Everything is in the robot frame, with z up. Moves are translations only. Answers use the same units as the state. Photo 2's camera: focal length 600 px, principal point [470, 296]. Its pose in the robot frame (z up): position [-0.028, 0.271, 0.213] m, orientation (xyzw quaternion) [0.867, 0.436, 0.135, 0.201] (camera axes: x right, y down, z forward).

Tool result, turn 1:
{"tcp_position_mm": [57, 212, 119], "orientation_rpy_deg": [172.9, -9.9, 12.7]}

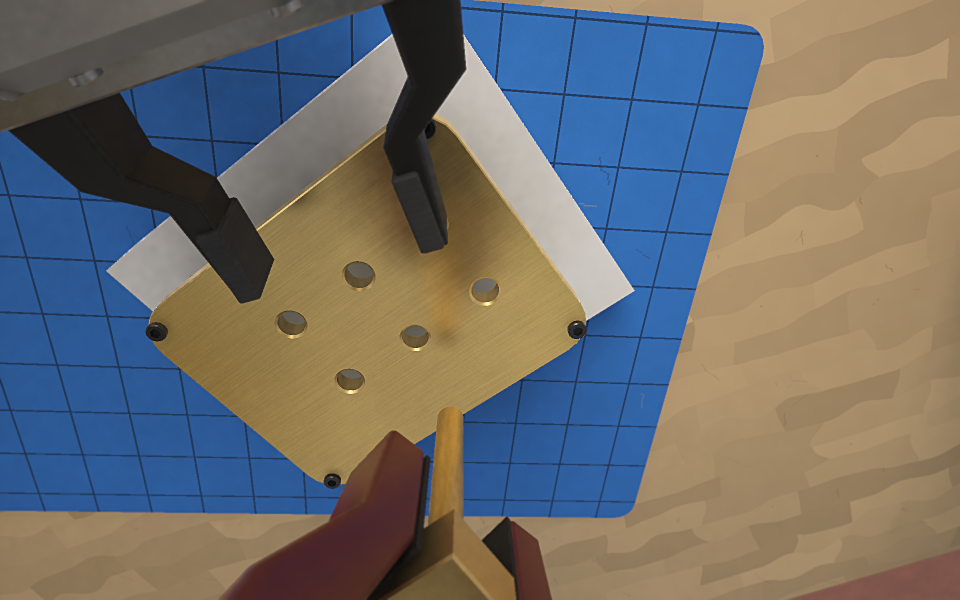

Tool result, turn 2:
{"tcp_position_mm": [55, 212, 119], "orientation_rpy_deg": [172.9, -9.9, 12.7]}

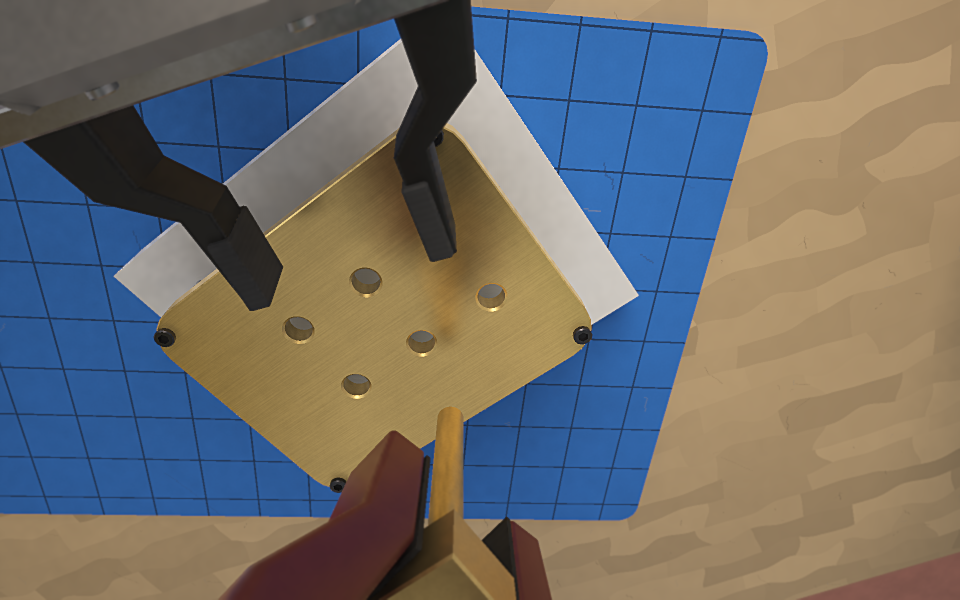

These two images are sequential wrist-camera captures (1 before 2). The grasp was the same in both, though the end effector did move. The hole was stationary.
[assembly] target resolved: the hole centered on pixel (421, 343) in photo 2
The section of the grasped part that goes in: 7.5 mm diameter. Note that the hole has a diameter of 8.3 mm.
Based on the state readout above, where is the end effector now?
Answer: [55, 212, 119]
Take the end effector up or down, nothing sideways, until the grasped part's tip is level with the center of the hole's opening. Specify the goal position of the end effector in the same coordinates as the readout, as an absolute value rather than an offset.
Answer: [55, 212, 98]
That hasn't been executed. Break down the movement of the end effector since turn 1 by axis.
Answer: [-2, 0, 0]
